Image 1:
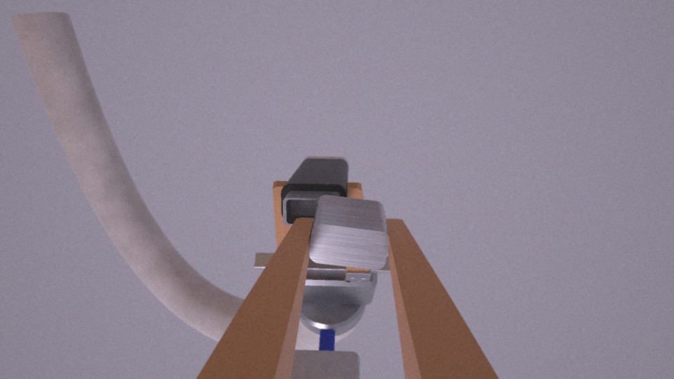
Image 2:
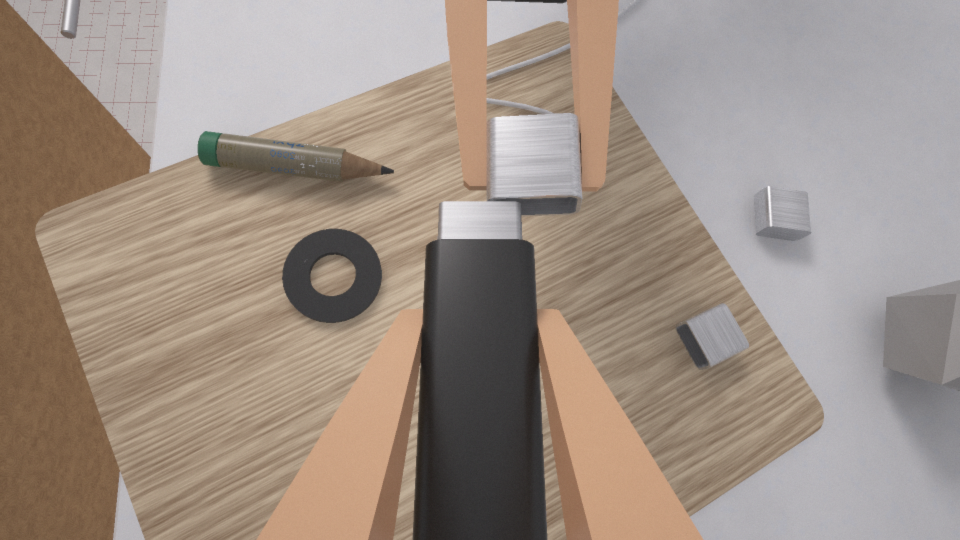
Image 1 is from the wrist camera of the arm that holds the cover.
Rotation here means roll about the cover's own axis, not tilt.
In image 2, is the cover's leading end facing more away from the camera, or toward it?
toward
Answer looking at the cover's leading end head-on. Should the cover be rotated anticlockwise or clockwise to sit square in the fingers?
clockwise
